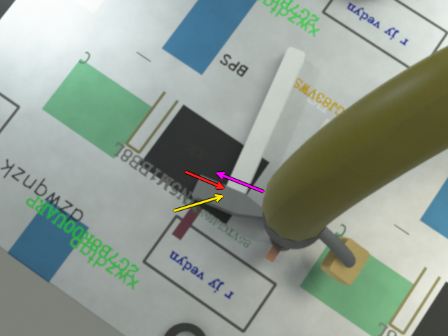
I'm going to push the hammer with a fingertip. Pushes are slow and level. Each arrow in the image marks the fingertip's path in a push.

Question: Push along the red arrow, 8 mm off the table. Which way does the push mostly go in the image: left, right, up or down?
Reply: right

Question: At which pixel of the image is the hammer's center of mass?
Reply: (232, 191)

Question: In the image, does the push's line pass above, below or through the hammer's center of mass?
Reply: Through it

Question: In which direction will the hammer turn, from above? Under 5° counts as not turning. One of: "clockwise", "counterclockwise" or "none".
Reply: none
